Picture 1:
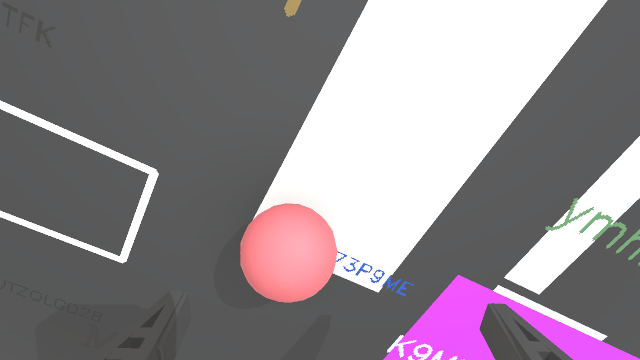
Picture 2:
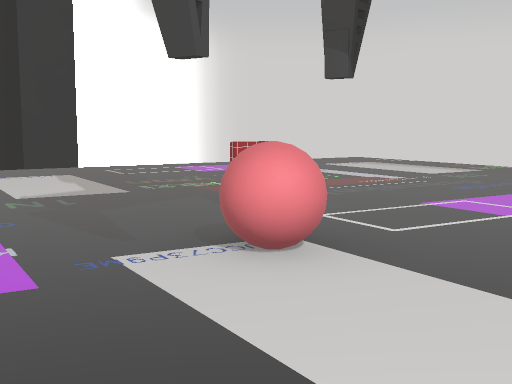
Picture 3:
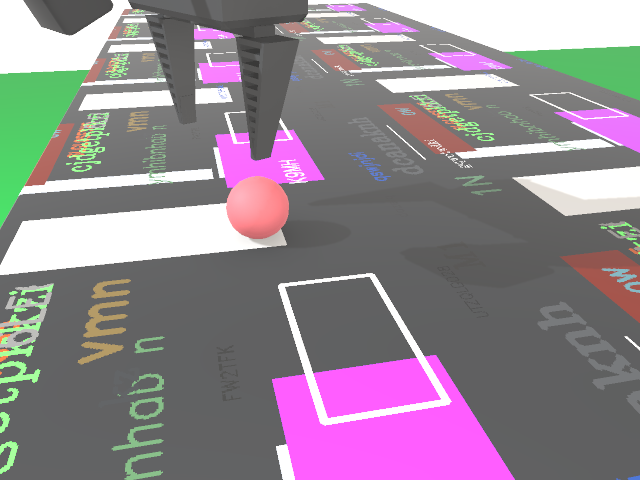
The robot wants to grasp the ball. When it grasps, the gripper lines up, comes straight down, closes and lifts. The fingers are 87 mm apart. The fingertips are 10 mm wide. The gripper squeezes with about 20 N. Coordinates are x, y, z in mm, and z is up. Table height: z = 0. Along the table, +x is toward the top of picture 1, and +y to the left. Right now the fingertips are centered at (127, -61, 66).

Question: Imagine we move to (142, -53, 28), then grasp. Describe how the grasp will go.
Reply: The fingers miss it, and close on air.

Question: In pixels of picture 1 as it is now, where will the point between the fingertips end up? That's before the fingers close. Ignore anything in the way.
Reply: (314, 205)

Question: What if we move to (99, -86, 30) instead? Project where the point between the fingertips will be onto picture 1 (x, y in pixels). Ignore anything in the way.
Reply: (392, 294)

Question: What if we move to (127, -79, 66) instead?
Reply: (400, 310)

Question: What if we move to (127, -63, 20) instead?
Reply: (337, 226)

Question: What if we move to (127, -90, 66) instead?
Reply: (434, 308)

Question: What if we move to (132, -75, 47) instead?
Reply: (375, 256)

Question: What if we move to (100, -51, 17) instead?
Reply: (309, 272)
